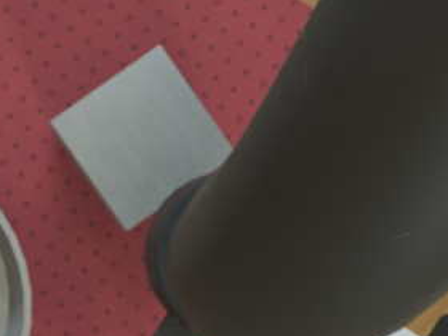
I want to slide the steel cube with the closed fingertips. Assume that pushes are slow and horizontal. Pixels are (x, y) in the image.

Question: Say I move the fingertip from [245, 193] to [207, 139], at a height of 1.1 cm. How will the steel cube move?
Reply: It slides, and turns counterclockwise by about 20° (seen from above).

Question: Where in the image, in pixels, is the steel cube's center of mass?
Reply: [139, 141]

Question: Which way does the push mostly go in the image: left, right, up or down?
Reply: up
